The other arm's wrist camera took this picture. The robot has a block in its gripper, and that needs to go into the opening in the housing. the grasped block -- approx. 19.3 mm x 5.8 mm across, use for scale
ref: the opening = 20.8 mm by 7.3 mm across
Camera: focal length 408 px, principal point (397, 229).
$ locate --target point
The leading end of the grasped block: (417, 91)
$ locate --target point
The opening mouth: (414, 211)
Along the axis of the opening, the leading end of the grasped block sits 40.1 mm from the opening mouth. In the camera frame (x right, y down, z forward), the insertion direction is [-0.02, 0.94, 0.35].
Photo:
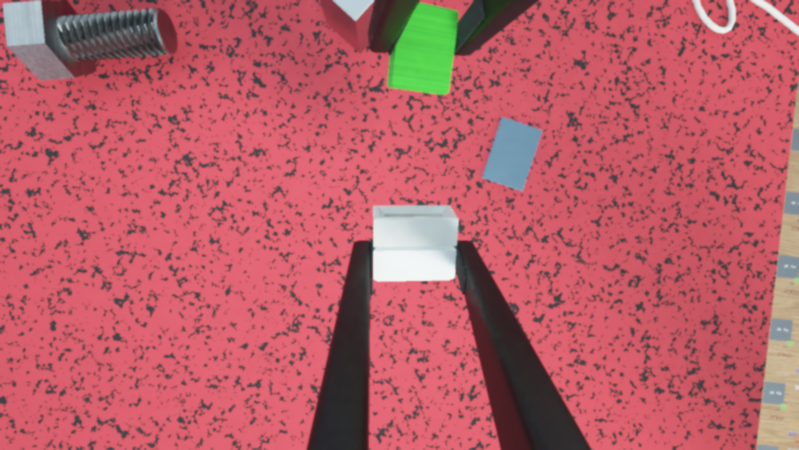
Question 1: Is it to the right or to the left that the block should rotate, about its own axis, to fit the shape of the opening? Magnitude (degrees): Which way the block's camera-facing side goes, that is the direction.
left, 14 degrees

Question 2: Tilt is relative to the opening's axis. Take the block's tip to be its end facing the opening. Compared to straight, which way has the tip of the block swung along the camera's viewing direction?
Toward the camera

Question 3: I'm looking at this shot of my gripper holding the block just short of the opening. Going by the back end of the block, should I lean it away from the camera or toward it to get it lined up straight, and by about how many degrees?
Toward the camera, 6°

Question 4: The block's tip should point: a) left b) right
b

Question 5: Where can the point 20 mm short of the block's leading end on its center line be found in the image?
(425, 23)

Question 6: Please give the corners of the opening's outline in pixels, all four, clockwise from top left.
(384, 208), (441, 208), (444, 214), (384, 215)

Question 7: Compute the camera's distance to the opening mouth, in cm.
14.4 cm

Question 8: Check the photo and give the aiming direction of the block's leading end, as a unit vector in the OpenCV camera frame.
[-0.10, 0.96, 0.25]

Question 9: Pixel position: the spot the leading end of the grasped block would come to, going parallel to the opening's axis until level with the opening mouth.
(413, 209)

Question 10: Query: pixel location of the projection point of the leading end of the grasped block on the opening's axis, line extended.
(417, 91)

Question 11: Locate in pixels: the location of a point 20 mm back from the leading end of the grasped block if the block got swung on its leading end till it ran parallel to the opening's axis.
(420, 22)

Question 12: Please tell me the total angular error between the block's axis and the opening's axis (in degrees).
8 degrees
